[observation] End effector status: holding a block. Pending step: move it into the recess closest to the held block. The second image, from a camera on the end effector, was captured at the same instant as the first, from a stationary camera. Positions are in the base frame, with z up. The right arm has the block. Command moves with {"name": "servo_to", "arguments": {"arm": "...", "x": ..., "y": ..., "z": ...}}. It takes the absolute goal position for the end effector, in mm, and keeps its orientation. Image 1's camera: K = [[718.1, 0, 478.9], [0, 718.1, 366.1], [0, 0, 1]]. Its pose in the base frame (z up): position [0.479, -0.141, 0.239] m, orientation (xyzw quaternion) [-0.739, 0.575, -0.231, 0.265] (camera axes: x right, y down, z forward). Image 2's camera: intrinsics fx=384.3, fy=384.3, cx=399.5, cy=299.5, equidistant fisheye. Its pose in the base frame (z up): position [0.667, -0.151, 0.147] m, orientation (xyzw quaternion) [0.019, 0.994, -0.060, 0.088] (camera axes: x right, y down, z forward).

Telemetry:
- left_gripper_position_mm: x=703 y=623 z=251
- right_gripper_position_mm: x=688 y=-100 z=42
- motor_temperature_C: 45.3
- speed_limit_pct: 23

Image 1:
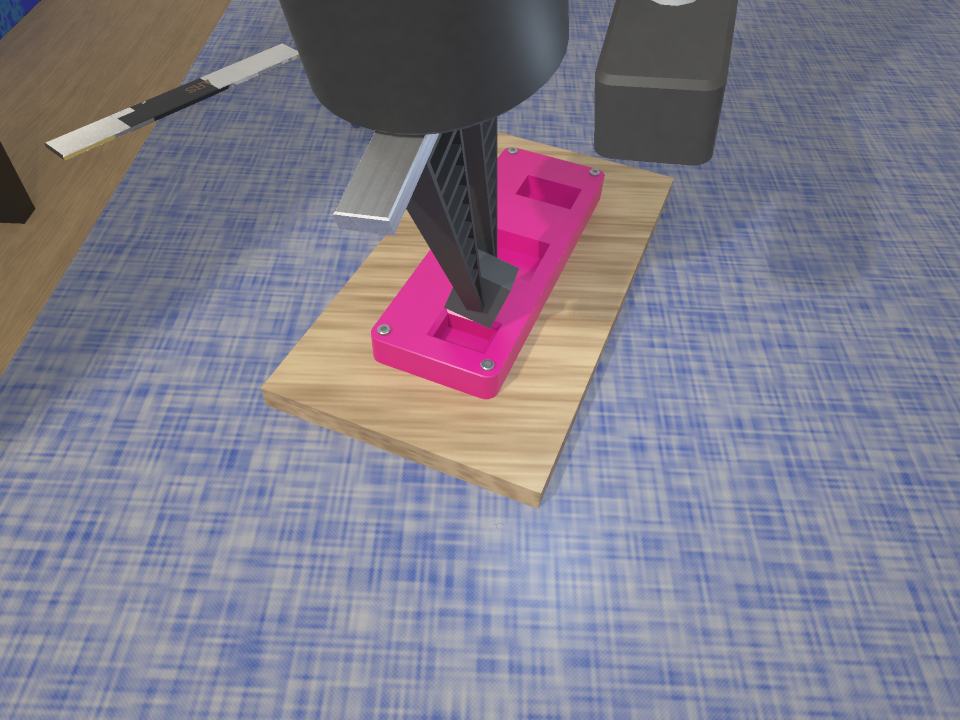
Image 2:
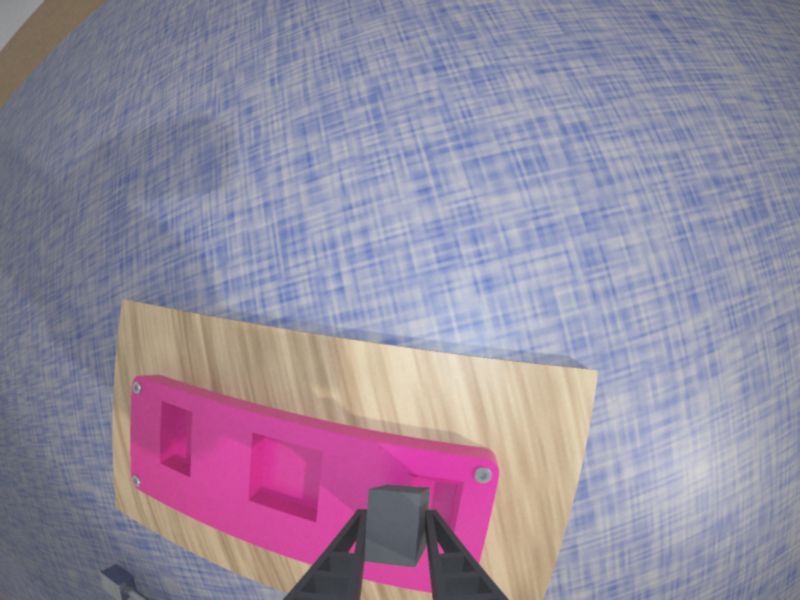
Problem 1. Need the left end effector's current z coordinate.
251 mm

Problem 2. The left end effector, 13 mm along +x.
{"name": "servo_to", "arguments": {"arm": "left", "x": 716, "y": 623, "z": 251}}

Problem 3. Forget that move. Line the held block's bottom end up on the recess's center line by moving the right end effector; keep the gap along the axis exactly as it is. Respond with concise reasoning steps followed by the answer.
Now at x=688 y=-100 z=42
Move by x=-6 y=1 z=0
x: 688 - 6 = 682
y: -100 + 1 = -99
z: 42 + 0 = 42
Answer: {"name": "servo_to", "arguments": {"arm": "right", "x": 682, "y": -99, "z": 42}}
